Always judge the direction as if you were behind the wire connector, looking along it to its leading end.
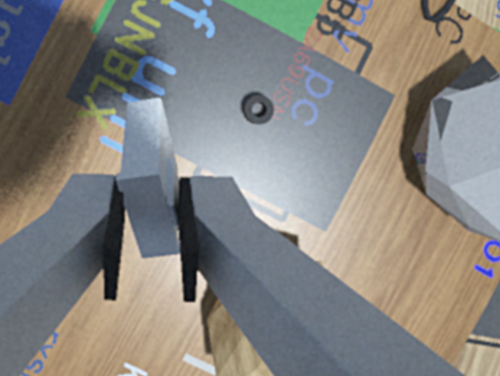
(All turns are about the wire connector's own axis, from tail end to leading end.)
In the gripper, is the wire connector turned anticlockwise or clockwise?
Anticlockwise
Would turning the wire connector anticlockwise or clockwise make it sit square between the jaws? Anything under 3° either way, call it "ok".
Clockwise
